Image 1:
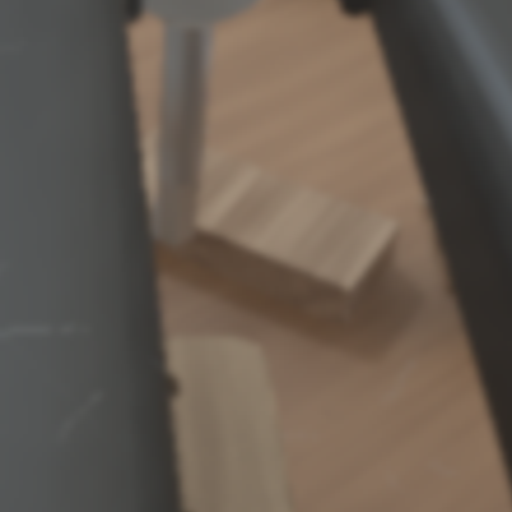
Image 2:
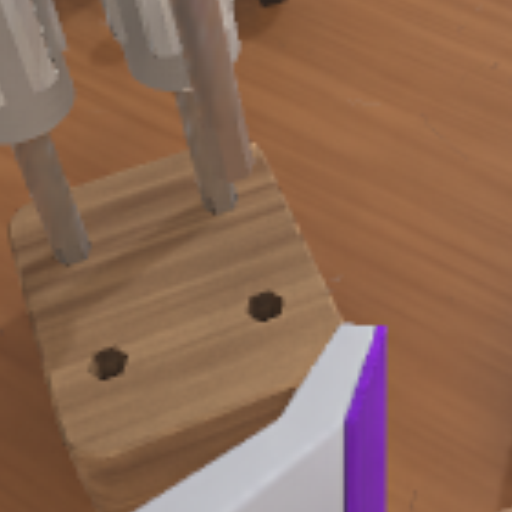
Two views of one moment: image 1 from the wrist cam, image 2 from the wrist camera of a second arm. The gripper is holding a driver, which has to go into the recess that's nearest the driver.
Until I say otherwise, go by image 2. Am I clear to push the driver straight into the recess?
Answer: Yes. It's lined up and straight, so slide it straight in.
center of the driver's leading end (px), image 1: (173, 232)
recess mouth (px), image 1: (160, 386)
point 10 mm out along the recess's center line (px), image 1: (164, 336)
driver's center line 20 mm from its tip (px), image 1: (183, 103)
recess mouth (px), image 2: (265, 306)
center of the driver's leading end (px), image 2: (234, 169)
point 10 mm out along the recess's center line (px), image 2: (255, 262)
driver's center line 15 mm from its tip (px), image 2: (213, 84)
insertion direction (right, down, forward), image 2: [0.02, 0.70, 0.72]
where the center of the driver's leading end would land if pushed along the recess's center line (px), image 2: (265, 306)
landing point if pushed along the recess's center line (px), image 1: (160, 386)
